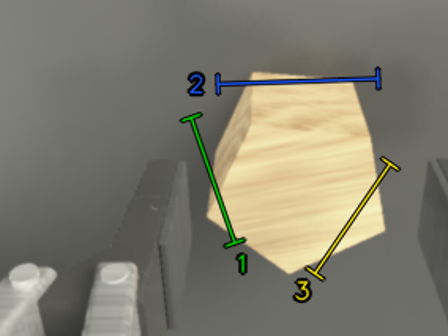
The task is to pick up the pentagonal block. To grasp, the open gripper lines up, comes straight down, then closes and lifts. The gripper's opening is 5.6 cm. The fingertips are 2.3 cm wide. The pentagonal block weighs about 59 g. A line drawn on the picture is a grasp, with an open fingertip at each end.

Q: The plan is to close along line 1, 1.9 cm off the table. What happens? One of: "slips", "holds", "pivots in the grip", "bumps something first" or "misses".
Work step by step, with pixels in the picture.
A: Open fingertips: (191, 117) and (234, 242)
Way in: clear.
The fingers overlap it by 2.3 cm from their tips.
They meet a corner or a slope.
That's too steep for friction to hold.
Answer: slips
